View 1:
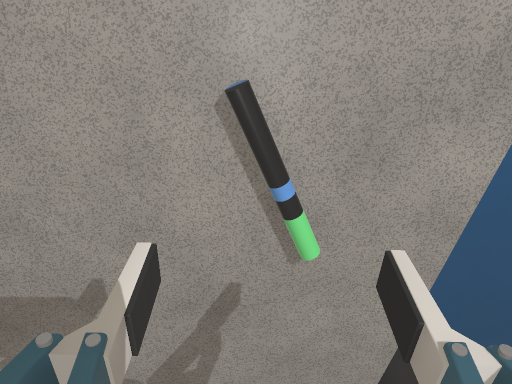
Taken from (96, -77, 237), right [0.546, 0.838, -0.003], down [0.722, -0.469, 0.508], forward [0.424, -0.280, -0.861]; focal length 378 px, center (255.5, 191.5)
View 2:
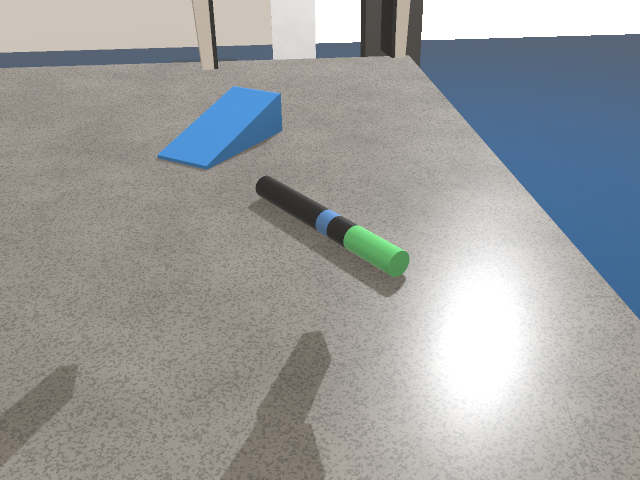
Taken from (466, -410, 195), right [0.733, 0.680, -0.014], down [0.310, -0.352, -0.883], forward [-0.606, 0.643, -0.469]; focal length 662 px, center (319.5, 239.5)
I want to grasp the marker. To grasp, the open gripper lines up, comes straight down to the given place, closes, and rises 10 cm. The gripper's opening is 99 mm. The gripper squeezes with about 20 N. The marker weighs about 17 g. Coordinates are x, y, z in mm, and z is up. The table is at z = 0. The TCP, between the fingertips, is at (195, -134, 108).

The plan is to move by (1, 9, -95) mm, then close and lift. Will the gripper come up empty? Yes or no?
Yes

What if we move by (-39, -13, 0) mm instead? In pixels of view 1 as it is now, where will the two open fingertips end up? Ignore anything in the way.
(72, 215) and (312, 222)

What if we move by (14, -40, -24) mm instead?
(129, 280) and (310, 285)

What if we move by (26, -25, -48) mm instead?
(173, 253) and (336, 258)

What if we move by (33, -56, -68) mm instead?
(149, 261) and (295, 265)
